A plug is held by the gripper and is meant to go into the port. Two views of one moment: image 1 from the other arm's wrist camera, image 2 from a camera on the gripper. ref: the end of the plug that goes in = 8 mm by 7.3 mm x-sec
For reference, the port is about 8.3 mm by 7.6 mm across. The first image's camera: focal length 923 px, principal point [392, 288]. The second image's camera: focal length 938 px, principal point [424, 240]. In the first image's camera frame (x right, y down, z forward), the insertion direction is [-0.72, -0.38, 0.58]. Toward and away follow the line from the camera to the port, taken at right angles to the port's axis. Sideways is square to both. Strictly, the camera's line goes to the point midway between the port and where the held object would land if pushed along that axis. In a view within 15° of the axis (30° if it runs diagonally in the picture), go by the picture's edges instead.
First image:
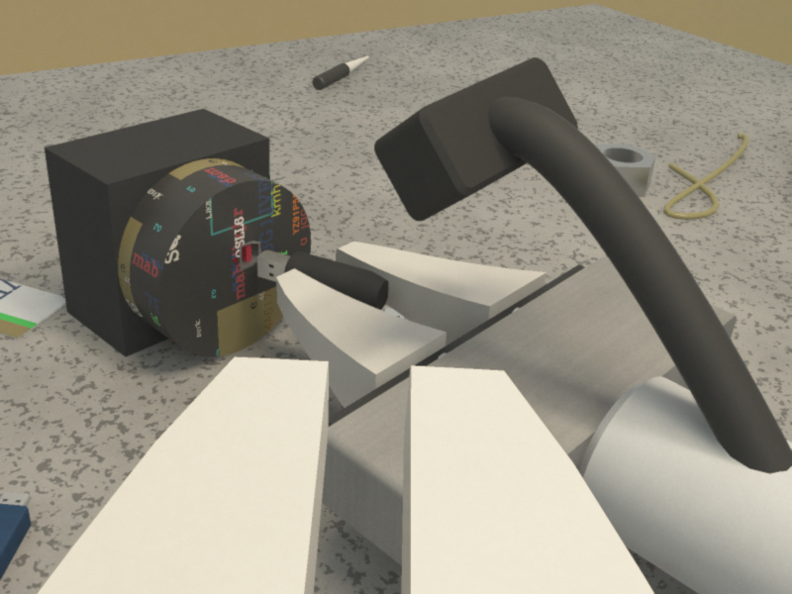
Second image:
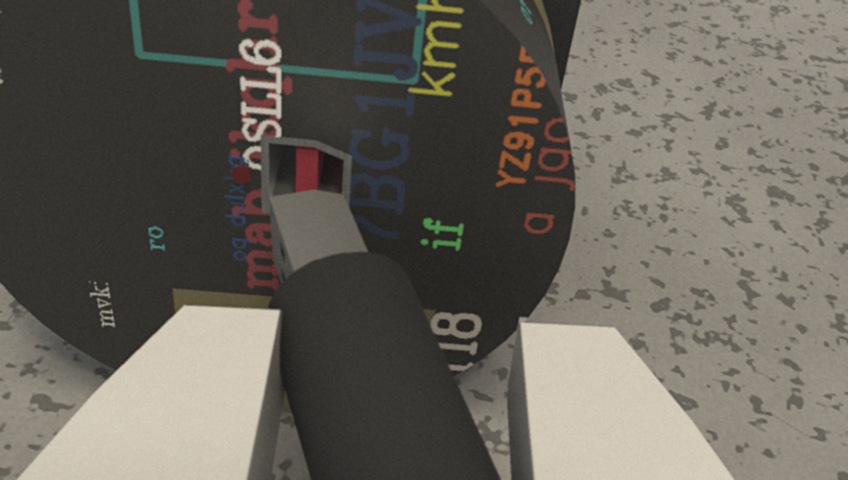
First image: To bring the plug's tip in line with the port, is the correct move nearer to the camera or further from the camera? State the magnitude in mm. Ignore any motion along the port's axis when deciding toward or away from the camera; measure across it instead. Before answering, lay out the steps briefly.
The first image: tip at [262, 261], port at [250, 254]
The second image: tip at [307, 220], port at [305, 179]
Let g be the gap along the axis, d the offset away from the first image's camera, and s the offset downward in the first image
s ≈ 0.0 mm
In the first image it looks 4.9 mm out along the axis: 0.72 g + 0.7 d = 4.9
In the second image it looks 0.9 mm across the axis (right is positive): 0.83 d - 0.55 s = 0.9
Solving: g = 5.8 mm, d = 1.1 mm
Answer: Nearer, 1.1 mm
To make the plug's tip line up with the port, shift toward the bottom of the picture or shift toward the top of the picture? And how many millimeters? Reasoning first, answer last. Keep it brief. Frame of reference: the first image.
Tip at [262, 261], port at [250, 254]
Gap along the axis ≈ 5.8 mm
Pushed straight in, it lands at [252, 255]
Its miss has a component of 0.1 px toward the bottom of the picture
Scale that way ≈ 2.85 px/mm
Offset = 0.1 / 2.85 = 0.0 mm
Answer: 0.0 mm
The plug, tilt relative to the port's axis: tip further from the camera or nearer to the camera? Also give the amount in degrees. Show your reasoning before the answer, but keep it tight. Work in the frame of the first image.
If it were straight, the plug would be seen about 47° from end-on
It's seen about 63° from end-on
Its back end leans 63 - 47 = 16° further from the camera, so its tip points nearer to the camera
Answer: Nearer, 16°
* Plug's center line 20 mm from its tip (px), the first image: [313, 275]
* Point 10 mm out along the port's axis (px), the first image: [268, 264]
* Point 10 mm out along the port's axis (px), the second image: [294, 242]
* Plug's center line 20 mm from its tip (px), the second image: [362, 369]
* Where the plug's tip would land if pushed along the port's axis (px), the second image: [313, 185]
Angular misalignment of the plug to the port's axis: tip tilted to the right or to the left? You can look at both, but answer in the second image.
Left
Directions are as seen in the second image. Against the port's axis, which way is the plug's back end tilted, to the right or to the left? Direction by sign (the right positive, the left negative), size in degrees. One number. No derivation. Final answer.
+20
